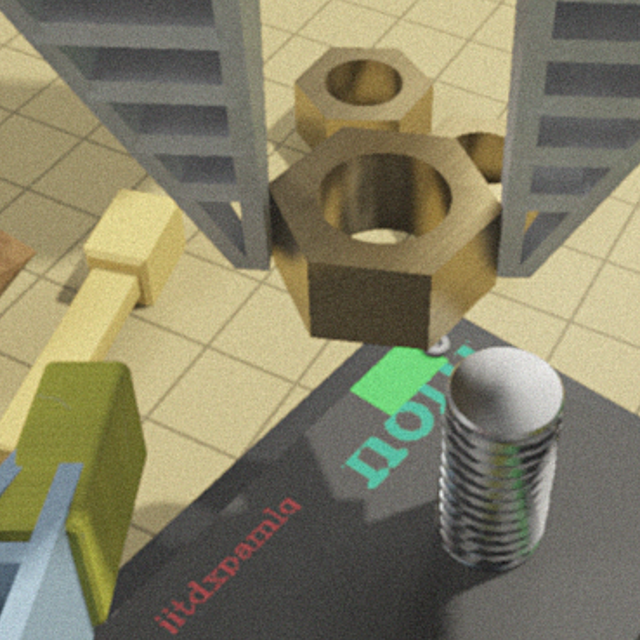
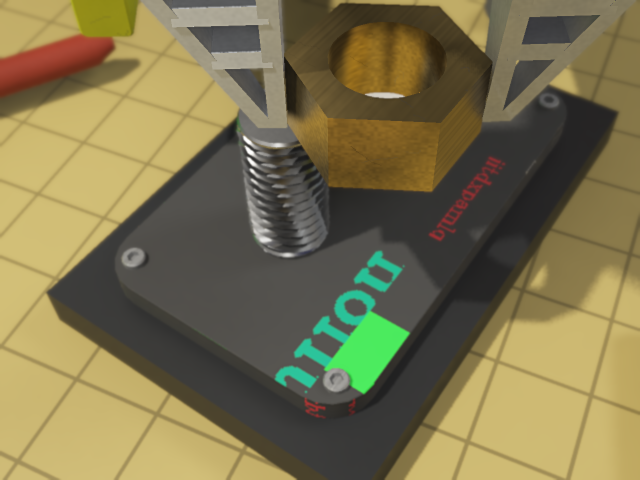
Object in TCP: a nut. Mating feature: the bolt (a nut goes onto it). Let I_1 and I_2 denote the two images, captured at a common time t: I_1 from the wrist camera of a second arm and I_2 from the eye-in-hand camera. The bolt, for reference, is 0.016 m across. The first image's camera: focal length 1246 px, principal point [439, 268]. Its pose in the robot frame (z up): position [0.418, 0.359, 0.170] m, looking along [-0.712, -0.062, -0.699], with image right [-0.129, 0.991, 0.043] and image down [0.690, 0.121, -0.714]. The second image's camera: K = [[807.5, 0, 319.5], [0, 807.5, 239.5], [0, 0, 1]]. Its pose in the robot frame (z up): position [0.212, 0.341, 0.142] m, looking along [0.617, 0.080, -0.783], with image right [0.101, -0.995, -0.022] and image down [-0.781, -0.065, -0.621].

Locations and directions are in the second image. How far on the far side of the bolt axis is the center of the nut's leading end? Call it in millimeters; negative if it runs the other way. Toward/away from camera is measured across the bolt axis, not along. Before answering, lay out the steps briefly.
The second image: bottom at [383, 128], bolt at [281, 113]
The first image: bottom at [384, 273], bolt at [505, 389]
Let g be the gap along the axis, d the offset away from the second image's camera, and s the offset to the right in the second image
s ≈ 16.5 mm
In the second image it looks -3.5 mm out along the axis: 0.74 g + 0.67 d - 0.05 s = -3.5
In the first image it looks 12.9 mm out along the axis: 0.65 g - 0.76 d - 0.08 s = 12.9
Solving: g = 7.5 mm, d = -12.3 mm
So: -12.3
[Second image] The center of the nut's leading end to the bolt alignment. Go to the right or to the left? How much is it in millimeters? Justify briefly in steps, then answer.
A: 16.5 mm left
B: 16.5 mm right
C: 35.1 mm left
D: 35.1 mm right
Bottom at [383, 128], bolt at [281, 113]
Gap along the axis ≈ 7.7 mm
Pushed straight on, it lands at [381, 163]
Its miss has a component of 99.2 px to the right
Scale that way ≈ 6.01 px/mm
Offset = 99.2 / 6.01 = 16.5 mm
So: A
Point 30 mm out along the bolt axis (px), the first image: [527, 216]
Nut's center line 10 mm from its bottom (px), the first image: [384, 217]
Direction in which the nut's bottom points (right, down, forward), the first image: [-0.04, 0.71, 0.70]
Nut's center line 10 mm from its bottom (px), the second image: [385, 78]
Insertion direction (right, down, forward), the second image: [0.02, 0.62, 0.78]
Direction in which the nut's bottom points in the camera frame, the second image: [0.02, 0.63, 0.78]
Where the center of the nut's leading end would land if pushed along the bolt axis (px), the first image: [383, 314]
